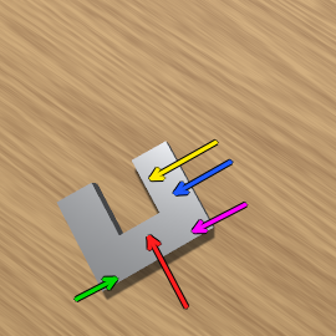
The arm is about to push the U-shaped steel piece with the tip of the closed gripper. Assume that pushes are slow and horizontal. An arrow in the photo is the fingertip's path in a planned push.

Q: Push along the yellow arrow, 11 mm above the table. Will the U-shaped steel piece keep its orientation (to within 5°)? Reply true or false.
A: false
